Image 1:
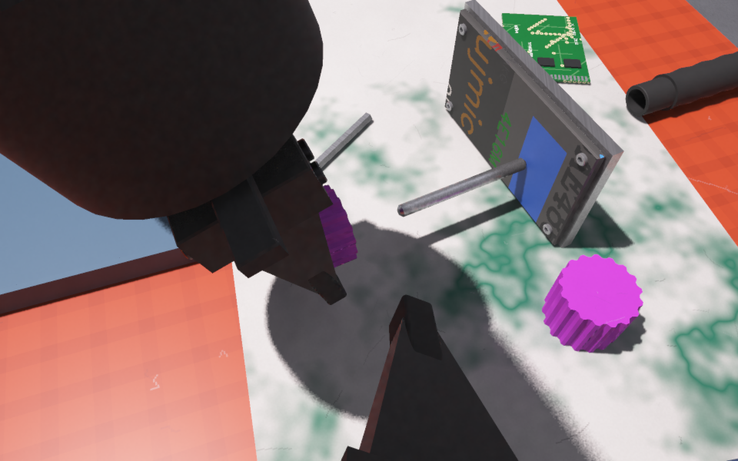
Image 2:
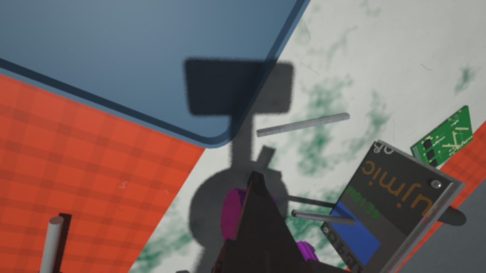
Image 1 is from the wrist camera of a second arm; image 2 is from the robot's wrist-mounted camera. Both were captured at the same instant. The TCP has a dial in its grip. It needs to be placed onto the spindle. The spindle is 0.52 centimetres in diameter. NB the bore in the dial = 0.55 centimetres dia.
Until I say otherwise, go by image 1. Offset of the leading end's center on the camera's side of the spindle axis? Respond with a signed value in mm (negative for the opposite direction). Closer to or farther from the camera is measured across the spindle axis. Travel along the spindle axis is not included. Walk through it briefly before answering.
Image 1: leading end at (340, 222), spindle at (398, 211)
Image 2: leading end at (265, 218), spindle at (292, 213)
Let g be the gap along the axis, d the offset away from image 1's camera, and s the offset downward in image 1
s ≈ -4.3 mm
In image 1 it looks 21.2 mm out along the axis: 0.95 g + 0.31 d = 21.2
In image 2 it looks 5.3 mm across the axis (down is positive): -0.94 d + 0.34 s = 5.3
Solving: g = 24.7 mm, d = -7.2 mm
Answer: 7.2
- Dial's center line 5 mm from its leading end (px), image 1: (328, 227)
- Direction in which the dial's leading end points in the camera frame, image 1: [0.90, -0.36, 0.25]
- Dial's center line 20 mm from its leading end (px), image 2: (235, 214)
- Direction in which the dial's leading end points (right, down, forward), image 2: [0.90, 0.24, 0.37]
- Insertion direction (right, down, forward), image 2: [0.90, 0.25, 0.37]
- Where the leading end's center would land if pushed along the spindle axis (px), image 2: (298, 222)
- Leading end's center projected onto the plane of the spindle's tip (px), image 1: (400, 199)
